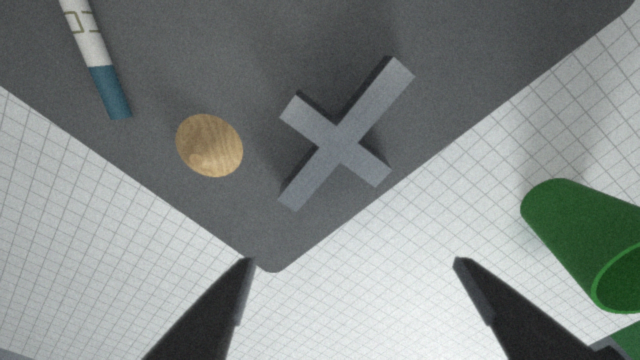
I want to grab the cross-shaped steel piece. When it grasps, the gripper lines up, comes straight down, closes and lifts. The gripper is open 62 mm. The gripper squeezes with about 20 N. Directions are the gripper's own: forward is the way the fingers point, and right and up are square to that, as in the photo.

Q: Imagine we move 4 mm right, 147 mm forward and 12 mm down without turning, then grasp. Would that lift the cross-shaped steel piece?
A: Yes.

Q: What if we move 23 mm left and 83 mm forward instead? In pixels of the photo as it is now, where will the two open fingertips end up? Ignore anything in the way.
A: (247, 160) and (352, 159)
